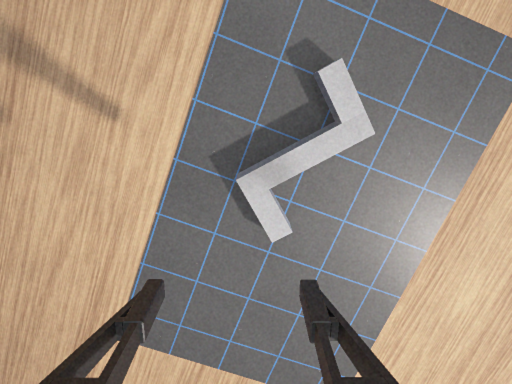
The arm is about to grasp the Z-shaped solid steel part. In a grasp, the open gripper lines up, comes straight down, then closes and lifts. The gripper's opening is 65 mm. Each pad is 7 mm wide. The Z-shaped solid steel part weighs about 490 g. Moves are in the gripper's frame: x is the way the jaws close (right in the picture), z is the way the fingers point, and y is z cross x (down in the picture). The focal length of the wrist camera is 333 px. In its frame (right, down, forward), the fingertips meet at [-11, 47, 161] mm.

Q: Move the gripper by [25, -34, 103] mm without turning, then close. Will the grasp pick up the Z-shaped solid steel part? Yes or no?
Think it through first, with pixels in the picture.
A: Open fingertips: [230, 172] and [316, 172]
Their height above the table: 6 mm
Way in: clear.
The fingers overlap it by 14 mm from their tips.
Width at the pads: 47 mm
Once gripped, the pads press on it about 20° from head-on.
Weight: about 490 g
Center of mass: [302, 154], 30 mm horizontally from the middle of where it's gripped
The pads can hold that.
Answer: Yes

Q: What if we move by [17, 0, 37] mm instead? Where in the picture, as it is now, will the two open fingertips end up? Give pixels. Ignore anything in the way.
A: [209, 253] and [319, 254]

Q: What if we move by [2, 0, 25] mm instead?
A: [179, 263] and [296, 263]

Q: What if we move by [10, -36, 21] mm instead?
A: [190, 202] and [316, 203]

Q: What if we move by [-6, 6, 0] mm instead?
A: [152, 298] and [285, 298]
